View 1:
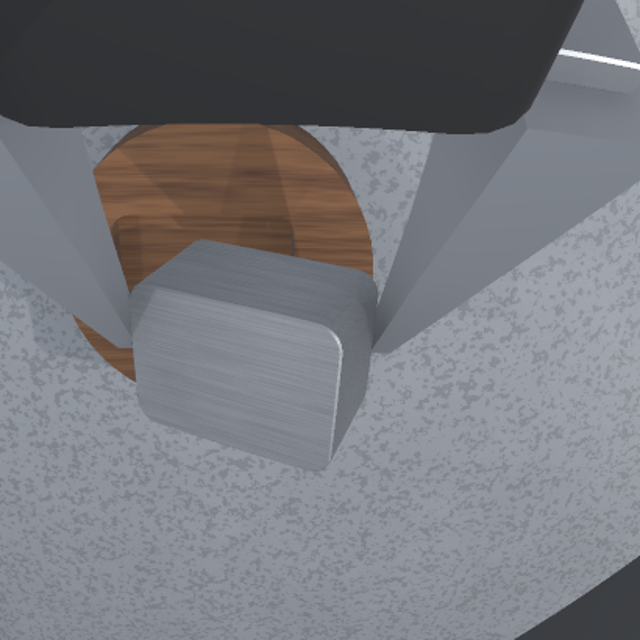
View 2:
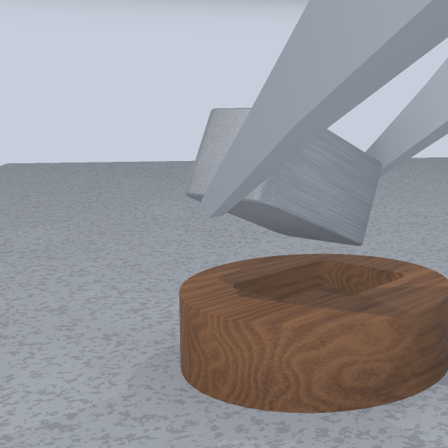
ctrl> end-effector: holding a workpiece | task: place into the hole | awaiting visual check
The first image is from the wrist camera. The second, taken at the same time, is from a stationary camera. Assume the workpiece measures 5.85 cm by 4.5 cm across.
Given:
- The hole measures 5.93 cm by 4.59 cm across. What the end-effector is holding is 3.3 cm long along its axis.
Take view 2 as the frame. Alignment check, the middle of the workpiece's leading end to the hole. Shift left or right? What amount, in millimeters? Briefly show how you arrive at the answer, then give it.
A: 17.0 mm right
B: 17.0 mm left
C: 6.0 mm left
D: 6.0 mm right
Leading end at [276, 221], hole at [321, 280]
Gap along the axis ≈ 27.0 mm
Pushed straight in, it lands at [276, 293]
Its miss has a component of 44.5 px left
Scale that way ≈ 2.61 px/mm
Offset = 44.5 / 2.61 = 17.0 mm
Final answer: A
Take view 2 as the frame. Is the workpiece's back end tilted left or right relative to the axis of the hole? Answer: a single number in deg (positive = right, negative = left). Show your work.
Leading end at [276, 221]
20 mm back along its center line: [290, 170]
If it were straight, that would be at [275, 167]
The difference has a component of 14.3 px right
At about 2.72 px/mm, that's 14.3 / 2.72 = 5.3 mm
Its back end leans asin(5.3 / 20) = 15° that way, so its leading end points left
Final answer: +15
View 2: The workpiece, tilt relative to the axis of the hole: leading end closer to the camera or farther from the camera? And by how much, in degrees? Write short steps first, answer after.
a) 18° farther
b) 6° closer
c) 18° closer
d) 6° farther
If it were straight, the workpiece would be seen about 80° from end-on
It's seen about 98° from end-on
Its back end leans 98 - 80 = 18° farther from the camera, so its leading end points closer to the camera
Final answer: c
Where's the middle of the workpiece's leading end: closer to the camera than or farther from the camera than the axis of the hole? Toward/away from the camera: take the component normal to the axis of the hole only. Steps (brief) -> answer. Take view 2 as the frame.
View 2: leading end at [276, 221], hole at [321, 280]
View 1: leading end at [277, 322], hole at [202, 279]
Let g be the gap along the axis, d the offset away from view 2's camera, and s the offset to the right in view 2
s ≈ -17.1 mm
In view 2 it looks 21.7 mm out along the axis: 0.97 g + 0.25 d + 0.01 s = 21.7
In view 1 it looks 8.5 mm out along the axis: 0.43 g + 0.73 d - 0.53 s = 8.5
Solving: g = 26.8 mm, d = -16.6 mm
Final answer: Closer
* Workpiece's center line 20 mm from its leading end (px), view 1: [248, 356]
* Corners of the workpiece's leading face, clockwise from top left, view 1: [189, 237], [379, 275], [362, 407], [194, 362]
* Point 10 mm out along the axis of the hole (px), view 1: [200, 293]
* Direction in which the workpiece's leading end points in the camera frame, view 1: [0.44, -0.50, 0.75]
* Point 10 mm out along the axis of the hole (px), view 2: [321, 255]
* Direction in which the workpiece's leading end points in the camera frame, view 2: [-0.24, 0.94, -0.24]
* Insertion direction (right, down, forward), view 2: [-0.01, 1.00, 0.10]
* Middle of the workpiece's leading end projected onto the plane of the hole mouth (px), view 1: [275, 283]
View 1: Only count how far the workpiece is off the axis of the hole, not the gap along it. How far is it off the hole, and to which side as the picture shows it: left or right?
24.1 mm to the right
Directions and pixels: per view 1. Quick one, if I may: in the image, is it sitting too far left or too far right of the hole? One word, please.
right
